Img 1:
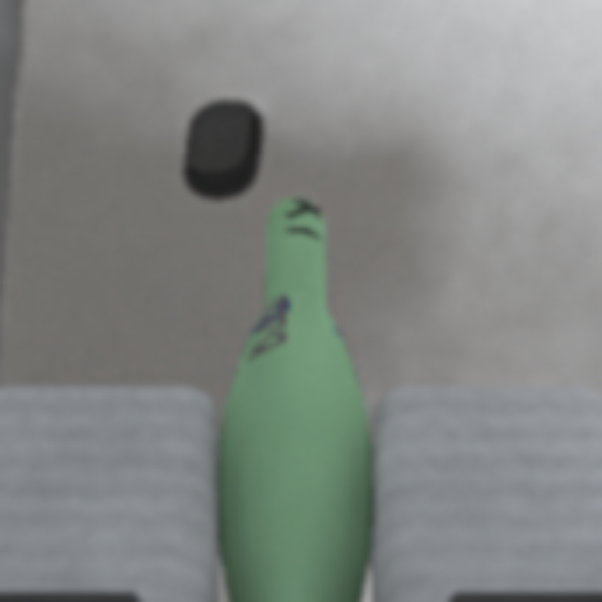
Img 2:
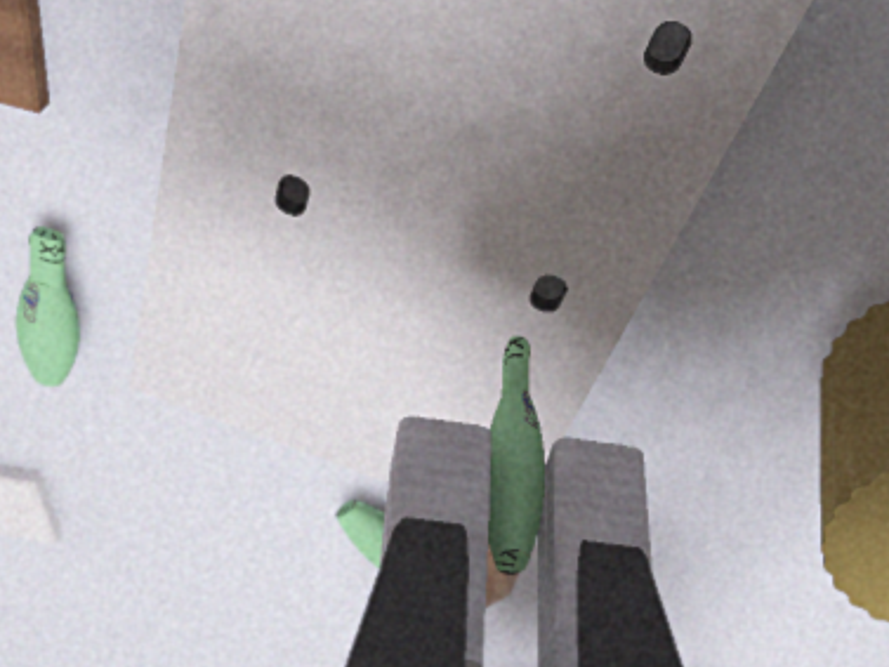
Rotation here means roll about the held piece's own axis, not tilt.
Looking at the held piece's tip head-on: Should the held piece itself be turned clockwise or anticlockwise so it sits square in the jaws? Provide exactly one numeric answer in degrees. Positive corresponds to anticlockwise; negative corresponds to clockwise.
0

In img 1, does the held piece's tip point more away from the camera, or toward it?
Away

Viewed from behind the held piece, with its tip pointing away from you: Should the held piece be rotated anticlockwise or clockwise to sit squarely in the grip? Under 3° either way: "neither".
neither

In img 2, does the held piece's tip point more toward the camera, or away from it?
Away
